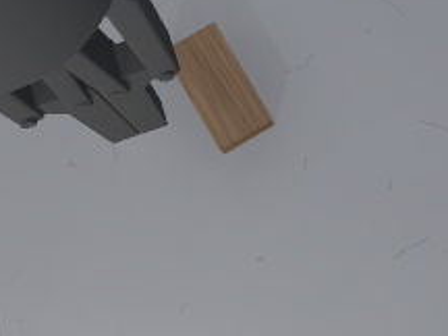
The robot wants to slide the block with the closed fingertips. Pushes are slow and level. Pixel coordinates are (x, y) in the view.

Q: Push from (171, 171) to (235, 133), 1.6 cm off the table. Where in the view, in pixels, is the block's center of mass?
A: (219, 88)

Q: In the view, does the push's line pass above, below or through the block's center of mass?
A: Below it

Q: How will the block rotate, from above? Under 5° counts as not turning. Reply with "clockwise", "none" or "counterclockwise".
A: counterclockwise
